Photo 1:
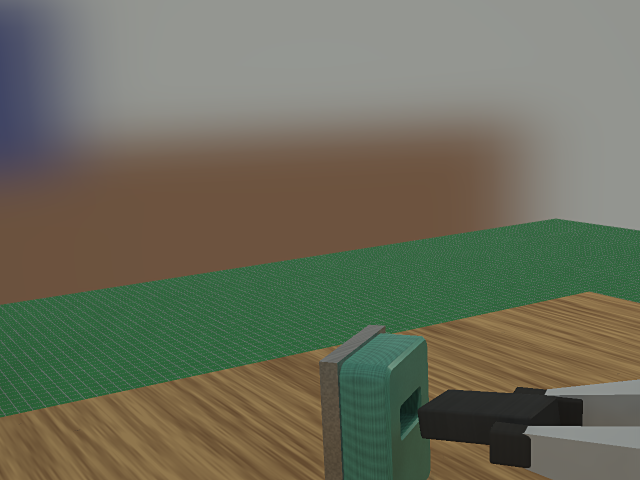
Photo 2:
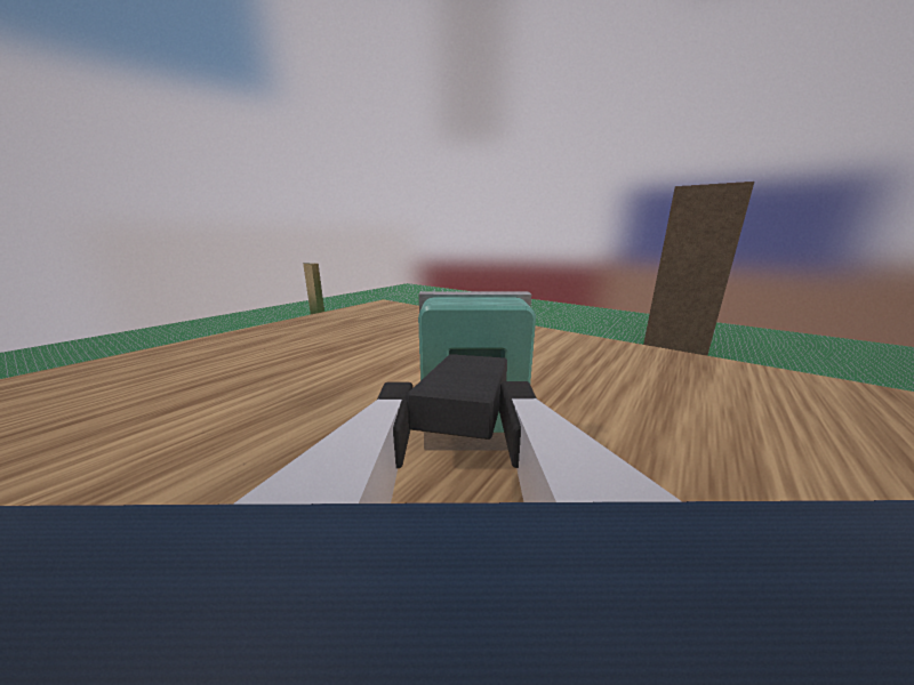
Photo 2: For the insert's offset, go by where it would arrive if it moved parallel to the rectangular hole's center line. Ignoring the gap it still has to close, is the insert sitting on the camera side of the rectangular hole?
Yes
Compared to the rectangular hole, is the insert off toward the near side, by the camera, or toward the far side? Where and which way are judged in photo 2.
Toward the near side, 1.1 mm.
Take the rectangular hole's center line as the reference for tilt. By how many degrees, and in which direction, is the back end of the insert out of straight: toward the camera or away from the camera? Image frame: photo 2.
9°, toward the camera
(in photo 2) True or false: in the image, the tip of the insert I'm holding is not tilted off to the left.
True
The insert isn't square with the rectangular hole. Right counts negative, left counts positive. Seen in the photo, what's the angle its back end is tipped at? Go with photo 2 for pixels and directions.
12°
